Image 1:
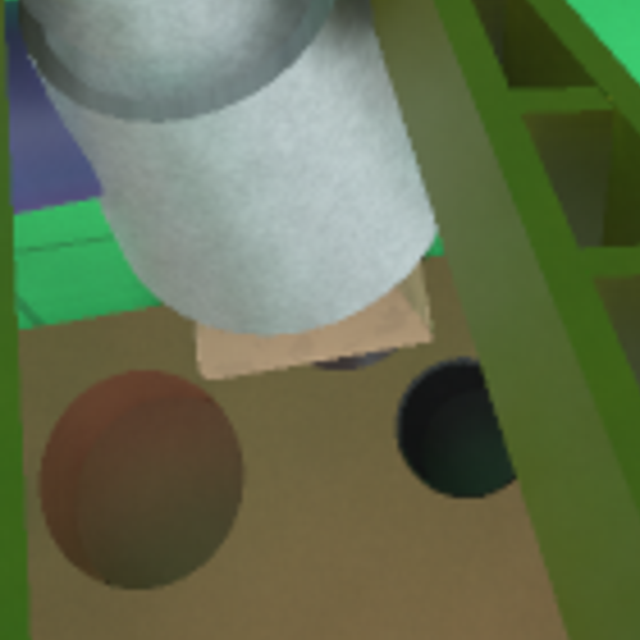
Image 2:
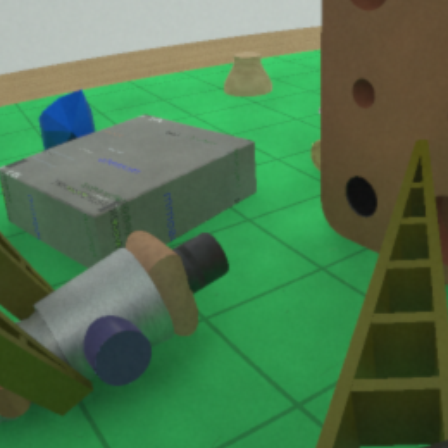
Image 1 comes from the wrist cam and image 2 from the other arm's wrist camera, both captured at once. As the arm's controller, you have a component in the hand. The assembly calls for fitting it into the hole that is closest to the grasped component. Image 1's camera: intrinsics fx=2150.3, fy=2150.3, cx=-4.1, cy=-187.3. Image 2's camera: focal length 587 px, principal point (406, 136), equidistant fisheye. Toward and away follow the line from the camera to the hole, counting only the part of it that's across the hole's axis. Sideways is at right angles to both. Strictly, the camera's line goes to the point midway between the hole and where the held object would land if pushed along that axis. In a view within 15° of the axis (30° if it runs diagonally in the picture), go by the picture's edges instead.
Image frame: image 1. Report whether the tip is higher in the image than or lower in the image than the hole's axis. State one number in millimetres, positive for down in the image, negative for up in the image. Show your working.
Tip at (345, 298), hole at (464, 427)
Gap along the axis ≈ 59.6 mm
Pushed straight in, it lands at (470, 452)
Its miss has a component of 25.5 px down in the image
Scale that way ≈ 9.62 px/mm
Offset = 25.5 / 9.62 = 2.7 mm
Answer: 2.7

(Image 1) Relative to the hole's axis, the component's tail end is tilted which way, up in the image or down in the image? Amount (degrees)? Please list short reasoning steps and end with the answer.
Tip at (345, 298)
30 mm back along its center line: (255, 125)
If it were straight, that would be at (252, 184)
The difference has a component of 60.4 px up in the image
At about 13.17 px/mm, that's 60.4 / 13.17 = 4.6 mm
Its tail end leans asin(4.6 / 30) = 9° that way, so its tip points down in the image
Answer: 9 degrees up
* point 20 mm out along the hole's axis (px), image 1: (429, 381)
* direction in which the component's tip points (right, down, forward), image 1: [0.34, 0.59, 0.74]
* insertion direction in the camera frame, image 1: [0.35, 0.46, 0.82]
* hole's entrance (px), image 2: (361, 196)
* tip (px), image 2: (215, 252)
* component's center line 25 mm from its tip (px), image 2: (140, 296)
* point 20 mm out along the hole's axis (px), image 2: (318, 216)
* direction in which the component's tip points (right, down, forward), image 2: [0.64, -0.37, 0.68]
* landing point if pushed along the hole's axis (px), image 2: (360, 189)

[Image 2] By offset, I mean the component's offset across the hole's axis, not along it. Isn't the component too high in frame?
Yes
